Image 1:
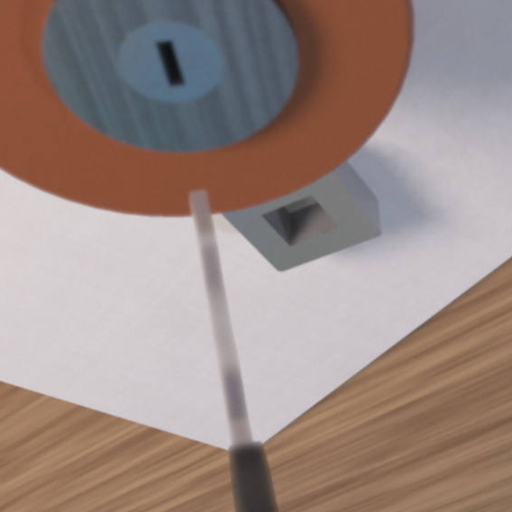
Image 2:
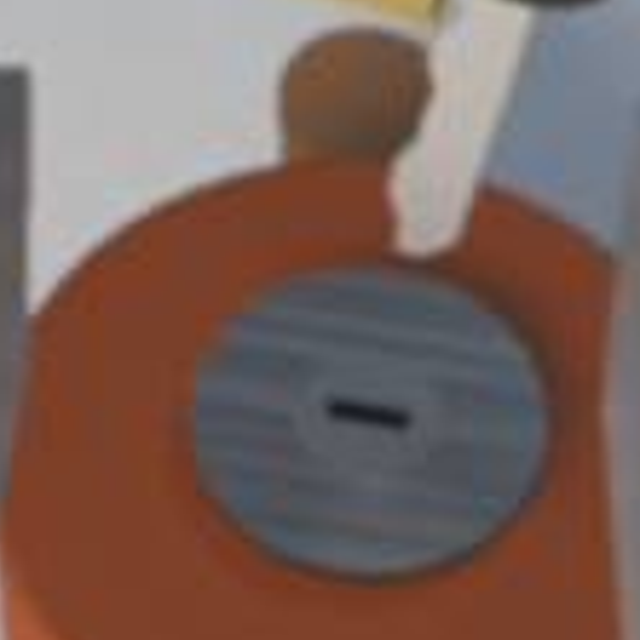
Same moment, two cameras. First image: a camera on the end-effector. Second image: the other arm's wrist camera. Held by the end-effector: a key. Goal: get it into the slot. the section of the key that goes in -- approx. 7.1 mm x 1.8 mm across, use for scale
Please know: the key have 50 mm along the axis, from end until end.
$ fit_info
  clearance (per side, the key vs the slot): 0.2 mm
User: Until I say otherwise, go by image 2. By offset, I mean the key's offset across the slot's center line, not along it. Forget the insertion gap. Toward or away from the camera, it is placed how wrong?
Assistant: Too far away from the camera
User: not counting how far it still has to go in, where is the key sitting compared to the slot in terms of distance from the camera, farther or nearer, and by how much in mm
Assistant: farther, 3.9 mm
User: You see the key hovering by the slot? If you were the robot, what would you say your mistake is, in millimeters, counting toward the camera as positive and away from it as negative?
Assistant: -3.9 mm
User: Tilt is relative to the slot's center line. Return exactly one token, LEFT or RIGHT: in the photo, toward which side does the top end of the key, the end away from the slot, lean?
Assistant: RIGHT
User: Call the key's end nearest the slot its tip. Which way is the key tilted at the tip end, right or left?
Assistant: Left
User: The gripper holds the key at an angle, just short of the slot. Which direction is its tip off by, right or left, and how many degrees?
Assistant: Left, 9 degrees
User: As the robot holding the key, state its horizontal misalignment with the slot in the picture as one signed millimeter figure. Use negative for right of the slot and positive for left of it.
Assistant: -2.4 mm
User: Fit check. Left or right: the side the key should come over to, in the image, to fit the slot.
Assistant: Left
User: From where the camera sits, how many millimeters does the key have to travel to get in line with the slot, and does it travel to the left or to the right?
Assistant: 2.4 mm, to the left
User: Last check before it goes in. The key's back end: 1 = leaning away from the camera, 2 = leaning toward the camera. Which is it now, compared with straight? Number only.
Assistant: 1
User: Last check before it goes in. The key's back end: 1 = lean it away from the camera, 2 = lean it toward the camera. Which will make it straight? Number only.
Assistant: 2
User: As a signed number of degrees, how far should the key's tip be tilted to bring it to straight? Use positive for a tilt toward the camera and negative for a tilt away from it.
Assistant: -9°
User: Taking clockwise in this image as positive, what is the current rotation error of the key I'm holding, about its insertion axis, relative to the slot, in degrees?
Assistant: +10°
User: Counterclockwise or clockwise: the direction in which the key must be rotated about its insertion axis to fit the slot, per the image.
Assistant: counterclockwise
